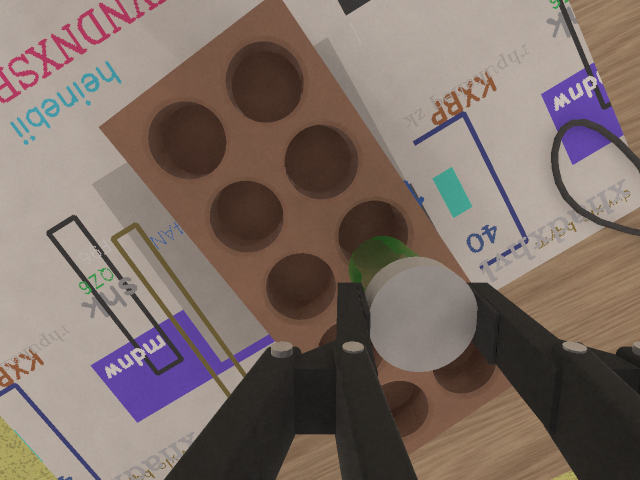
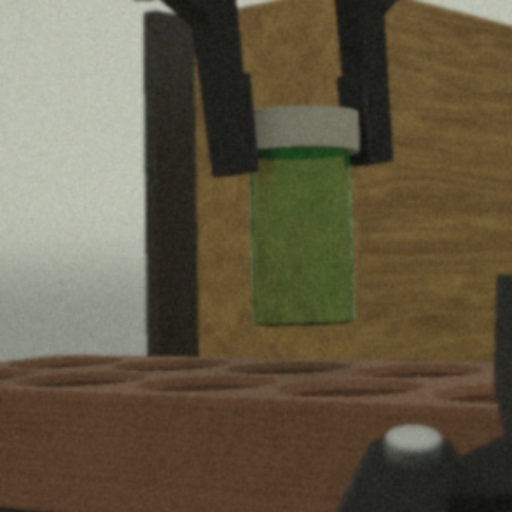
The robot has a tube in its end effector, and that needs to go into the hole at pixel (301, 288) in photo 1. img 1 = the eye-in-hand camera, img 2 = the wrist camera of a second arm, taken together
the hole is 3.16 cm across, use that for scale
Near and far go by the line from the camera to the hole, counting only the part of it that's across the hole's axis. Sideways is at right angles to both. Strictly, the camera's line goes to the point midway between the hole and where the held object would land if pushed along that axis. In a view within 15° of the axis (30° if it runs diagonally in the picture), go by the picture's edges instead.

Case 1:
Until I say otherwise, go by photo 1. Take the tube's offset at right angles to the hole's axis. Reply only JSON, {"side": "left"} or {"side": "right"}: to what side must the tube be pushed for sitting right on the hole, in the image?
{"side": "left"}
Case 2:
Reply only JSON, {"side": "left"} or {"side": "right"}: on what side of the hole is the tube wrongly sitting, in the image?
{"side": "right"}
